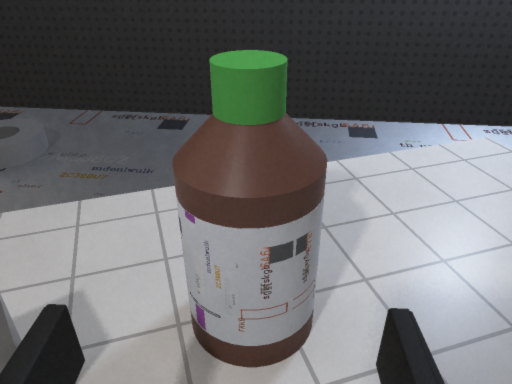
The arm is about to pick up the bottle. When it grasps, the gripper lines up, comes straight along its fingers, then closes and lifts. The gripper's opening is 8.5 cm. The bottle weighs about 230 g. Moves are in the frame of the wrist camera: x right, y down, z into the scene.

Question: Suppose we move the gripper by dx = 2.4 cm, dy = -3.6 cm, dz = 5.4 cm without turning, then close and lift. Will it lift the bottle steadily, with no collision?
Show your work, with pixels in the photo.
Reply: Open fingertips: [192, 201] and [401, 203]
Their height above the table: 7.6 cm
Way in: a finger hits the bottle at [185, 192].
Answer: No.
